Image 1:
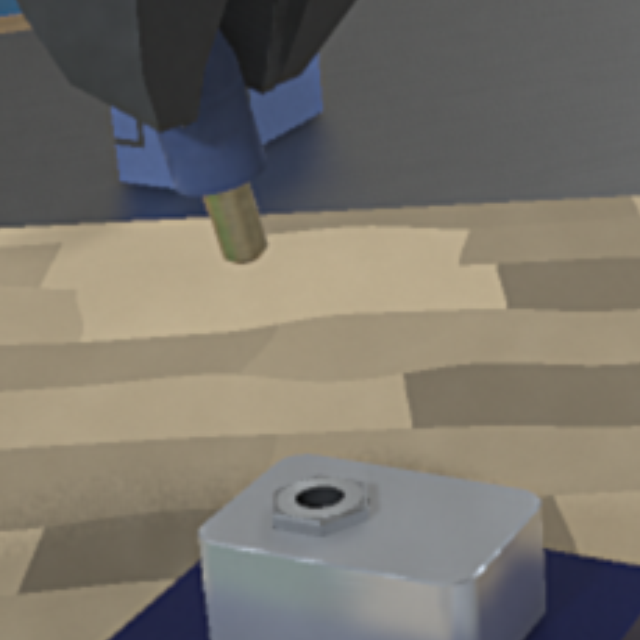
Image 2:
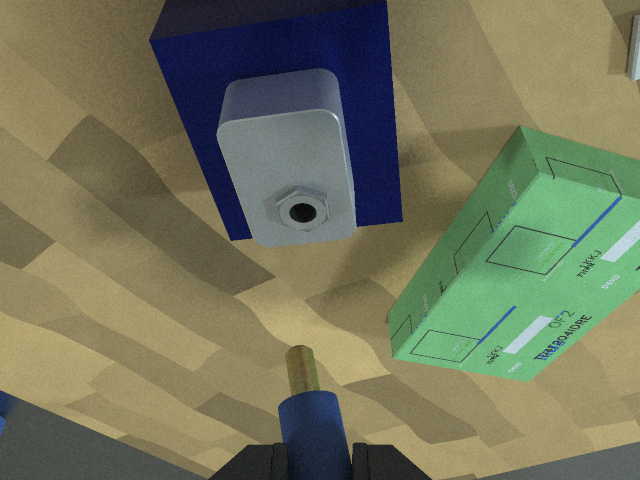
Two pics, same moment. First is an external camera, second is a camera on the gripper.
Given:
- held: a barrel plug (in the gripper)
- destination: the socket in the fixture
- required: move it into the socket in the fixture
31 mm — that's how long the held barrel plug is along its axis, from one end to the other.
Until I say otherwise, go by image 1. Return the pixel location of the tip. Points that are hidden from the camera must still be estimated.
x=247, y=256
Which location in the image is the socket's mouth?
x=319, y=497
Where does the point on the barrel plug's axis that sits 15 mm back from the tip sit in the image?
x=211, y=142
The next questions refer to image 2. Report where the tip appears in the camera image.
x=298, y=349
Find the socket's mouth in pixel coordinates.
x=302, y=213
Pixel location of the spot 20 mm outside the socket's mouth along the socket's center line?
x=300, y=284
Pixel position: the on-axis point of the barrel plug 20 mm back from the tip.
x=316, y=453
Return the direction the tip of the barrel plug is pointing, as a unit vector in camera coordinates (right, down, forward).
[-0.18, -0.77, 0.61]
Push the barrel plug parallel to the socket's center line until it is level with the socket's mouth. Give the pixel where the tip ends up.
x=301, y=238
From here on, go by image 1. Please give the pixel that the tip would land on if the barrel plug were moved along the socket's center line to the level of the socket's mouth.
x=270, y=481
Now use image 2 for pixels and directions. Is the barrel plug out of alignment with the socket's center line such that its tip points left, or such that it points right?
Left
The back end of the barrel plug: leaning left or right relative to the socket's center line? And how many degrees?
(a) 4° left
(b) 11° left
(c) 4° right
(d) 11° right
d
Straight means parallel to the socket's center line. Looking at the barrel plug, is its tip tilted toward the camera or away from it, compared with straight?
toward
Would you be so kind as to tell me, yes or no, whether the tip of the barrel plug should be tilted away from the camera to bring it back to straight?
Yes
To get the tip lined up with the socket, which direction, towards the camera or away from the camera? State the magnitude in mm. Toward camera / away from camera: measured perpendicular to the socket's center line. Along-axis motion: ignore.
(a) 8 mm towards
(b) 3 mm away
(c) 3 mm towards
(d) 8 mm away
a
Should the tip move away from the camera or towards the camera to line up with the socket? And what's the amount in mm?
Towards, 8 mm
